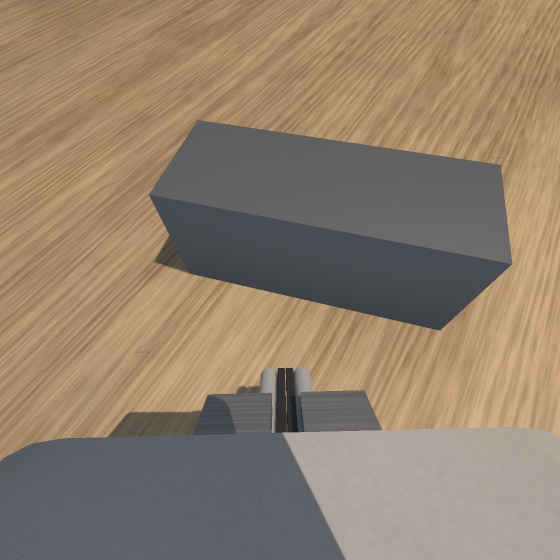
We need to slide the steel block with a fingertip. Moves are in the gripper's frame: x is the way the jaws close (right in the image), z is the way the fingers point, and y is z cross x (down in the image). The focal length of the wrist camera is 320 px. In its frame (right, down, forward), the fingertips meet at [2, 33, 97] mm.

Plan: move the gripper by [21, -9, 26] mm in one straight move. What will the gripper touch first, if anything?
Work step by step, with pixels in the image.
Path of the gripper's tip: [285, 388] to [339, 325]
Height above the table: 36 mm to 24 mm
Nothing is in the way.
Answer: Nothing
